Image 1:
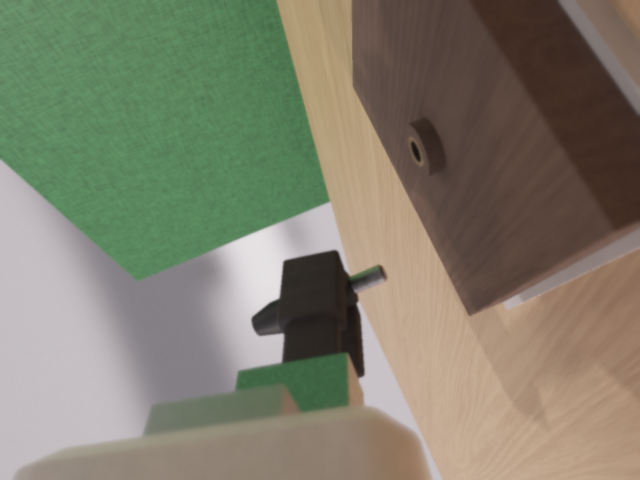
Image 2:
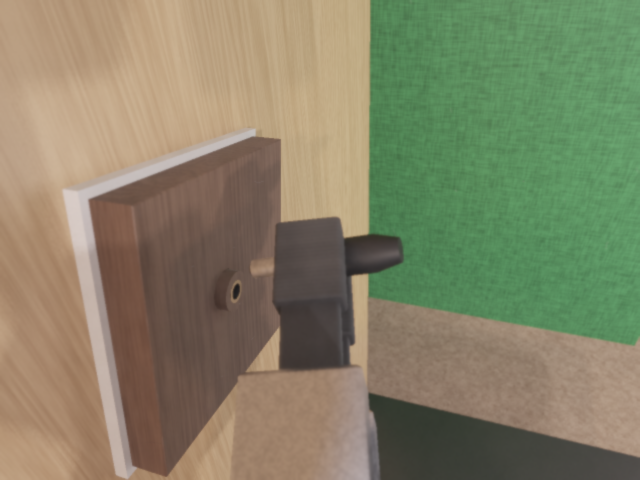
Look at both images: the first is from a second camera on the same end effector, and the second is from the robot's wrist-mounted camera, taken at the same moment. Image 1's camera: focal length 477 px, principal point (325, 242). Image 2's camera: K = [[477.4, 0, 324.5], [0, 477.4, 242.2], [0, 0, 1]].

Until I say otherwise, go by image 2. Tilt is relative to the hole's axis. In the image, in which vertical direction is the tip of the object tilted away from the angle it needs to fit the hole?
Down
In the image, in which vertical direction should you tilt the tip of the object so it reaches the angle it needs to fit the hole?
Up
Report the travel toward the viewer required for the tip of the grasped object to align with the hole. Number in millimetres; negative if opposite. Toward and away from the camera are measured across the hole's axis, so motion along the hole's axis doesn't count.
-30.1
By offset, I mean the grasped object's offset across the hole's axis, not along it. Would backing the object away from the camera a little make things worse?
No
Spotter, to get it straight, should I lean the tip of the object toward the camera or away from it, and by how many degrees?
Toward the camera, 6°
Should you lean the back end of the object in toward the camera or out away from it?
away
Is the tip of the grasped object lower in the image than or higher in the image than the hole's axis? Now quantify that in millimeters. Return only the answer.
higher, 7.9 mm
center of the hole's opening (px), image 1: (415, 151)
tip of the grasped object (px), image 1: (384, 271)
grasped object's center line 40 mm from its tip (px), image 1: (266, 321)
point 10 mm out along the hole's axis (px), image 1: (380, 165)
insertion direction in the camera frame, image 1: [0.92, -0.38, 0.05]
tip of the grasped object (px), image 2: (252, 269)
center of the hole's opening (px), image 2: (236, 291)
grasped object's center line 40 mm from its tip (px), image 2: (387, 251)
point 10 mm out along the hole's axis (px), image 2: (261, 296)
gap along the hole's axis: 17.4 mm
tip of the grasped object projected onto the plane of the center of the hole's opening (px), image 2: (199, 259)
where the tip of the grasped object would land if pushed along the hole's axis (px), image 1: (439, 248)
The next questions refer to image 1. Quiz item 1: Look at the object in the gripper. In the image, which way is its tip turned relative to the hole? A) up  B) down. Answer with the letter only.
A
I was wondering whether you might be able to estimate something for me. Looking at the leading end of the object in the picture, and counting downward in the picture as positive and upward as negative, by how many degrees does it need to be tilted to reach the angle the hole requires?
+2°
